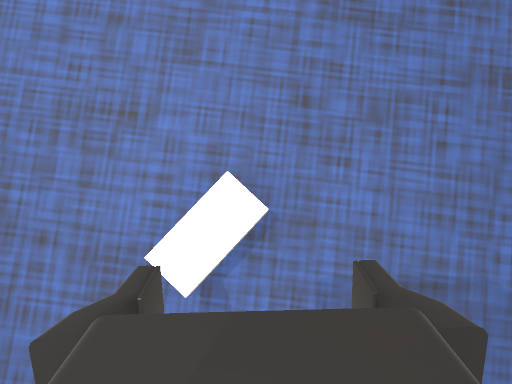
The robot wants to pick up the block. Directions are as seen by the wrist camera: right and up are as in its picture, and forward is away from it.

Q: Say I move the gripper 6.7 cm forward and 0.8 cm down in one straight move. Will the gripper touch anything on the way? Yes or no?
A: Yes

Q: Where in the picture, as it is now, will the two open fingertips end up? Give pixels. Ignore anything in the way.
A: (190, 272) and (323, 268)

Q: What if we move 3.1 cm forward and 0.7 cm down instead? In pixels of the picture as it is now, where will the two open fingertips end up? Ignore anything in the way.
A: (178, 285) and (336, 281)

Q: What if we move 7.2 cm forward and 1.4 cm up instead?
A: (191, 235) and (321, 232)
